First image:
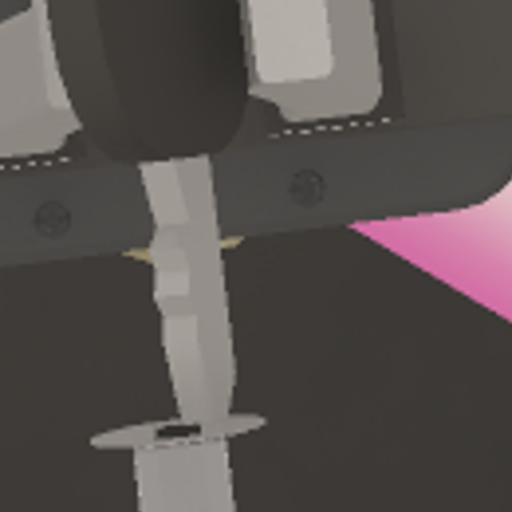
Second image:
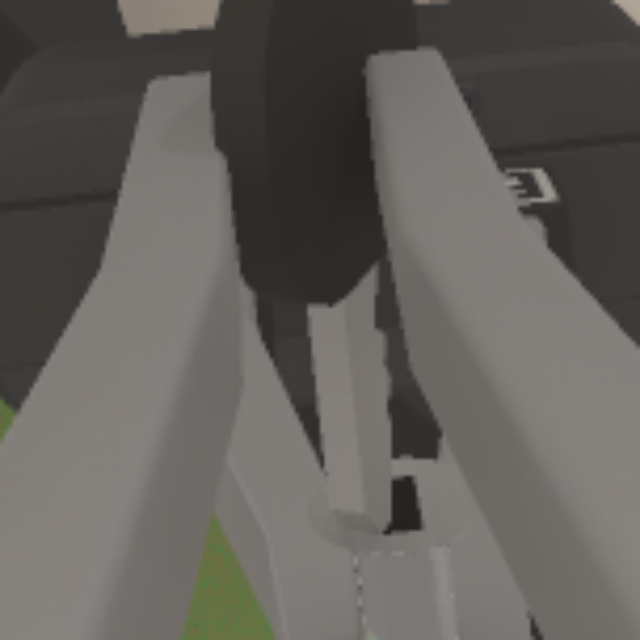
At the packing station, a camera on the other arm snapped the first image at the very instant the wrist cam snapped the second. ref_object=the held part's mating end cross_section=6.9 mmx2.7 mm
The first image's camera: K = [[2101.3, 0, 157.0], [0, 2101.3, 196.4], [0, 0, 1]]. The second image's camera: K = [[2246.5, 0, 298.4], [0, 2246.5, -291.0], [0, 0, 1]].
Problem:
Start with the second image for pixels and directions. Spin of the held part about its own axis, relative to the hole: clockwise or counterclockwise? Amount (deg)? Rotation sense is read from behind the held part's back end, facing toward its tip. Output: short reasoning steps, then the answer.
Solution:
Across its tip, its midline runs from [351, 521] to [387, 526]
Matched to the hole, that would run from [350, 526] to [388, 521]
So it's rolled about 26° clockwise
So: clockwise, 26°
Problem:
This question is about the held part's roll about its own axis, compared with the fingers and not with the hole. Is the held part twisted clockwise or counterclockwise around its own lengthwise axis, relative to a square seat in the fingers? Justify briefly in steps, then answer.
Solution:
Across its tip, its midline runs from [351, 521] to [387, 526]
Square in the fingers, that would run from [350, 526] to [388, 521]
So it's rolled about 26° clockwise
So: clockwise
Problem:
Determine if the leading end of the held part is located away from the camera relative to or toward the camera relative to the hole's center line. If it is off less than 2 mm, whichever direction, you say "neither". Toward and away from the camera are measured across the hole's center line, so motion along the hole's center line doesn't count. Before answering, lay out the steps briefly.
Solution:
The second image: tip at [369, 523], hole at [396, 505]
The first image: tip at [205, 421], hole at [177, 431]
Let g be the gap along the axis, d the offset away from the second image's camera, and s the offset to the right in the second image
s ≈ -2.0 mm
In the second image it looks -1.1 mm out along the axis: 0.86 g + 0.51 d = -1.1
In the first image it looks 0.5 mm out along the axis: 0.99 g - 0.13 d = 0.5
Solving: g = 0.2 mm, d = -2.5 mm
So: toward
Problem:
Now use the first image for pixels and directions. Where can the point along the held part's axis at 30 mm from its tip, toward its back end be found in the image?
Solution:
[155, 16]
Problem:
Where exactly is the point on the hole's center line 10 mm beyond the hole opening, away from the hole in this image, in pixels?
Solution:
[160, 294]
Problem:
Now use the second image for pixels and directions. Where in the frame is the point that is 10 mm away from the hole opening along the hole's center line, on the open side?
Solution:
[383, 377]
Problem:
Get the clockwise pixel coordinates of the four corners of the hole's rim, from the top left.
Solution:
[369, 480], [414, 475], [423, 530], [377, 535]
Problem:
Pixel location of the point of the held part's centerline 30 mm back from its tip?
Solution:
[327, 127]
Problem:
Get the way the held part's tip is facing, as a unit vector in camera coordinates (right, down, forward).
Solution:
[0.10, 0.98, 0.19]
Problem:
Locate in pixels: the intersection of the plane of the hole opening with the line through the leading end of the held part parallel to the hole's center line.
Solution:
[369, 525]
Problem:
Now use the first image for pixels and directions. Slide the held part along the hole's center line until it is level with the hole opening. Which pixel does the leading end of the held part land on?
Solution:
[205, 423]
